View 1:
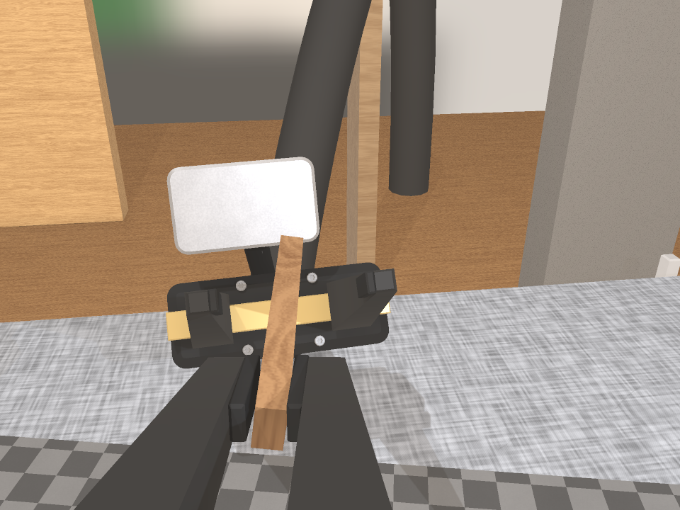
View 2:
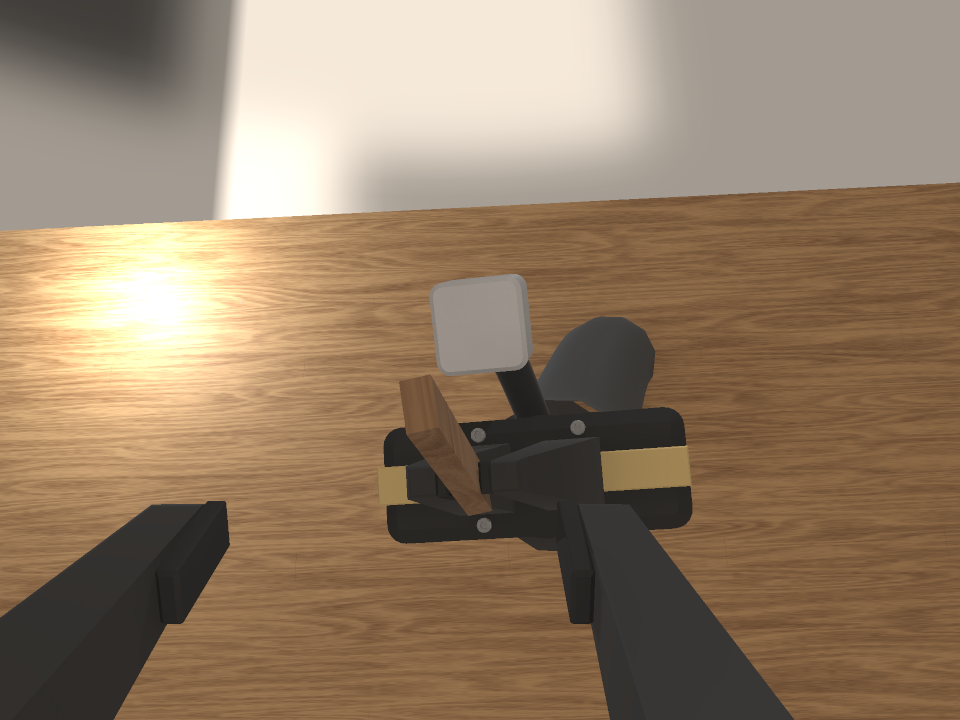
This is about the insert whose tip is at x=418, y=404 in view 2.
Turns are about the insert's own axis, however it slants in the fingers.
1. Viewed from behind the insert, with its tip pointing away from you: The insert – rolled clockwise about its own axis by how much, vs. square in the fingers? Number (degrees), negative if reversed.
9
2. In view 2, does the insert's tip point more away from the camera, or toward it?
Toward
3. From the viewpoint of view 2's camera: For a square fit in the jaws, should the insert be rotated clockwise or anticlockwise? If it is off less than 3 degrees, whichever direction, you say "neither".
Clockwise
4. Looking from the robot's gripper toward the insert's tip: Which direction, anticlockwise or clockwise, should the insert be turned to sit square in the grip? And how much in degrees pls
9 degrees anticlockwise
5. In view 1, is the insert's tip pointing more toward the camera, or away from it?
Away
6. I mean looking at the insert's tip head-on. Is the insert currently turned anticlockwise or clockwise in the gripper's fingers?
Anticlockwise
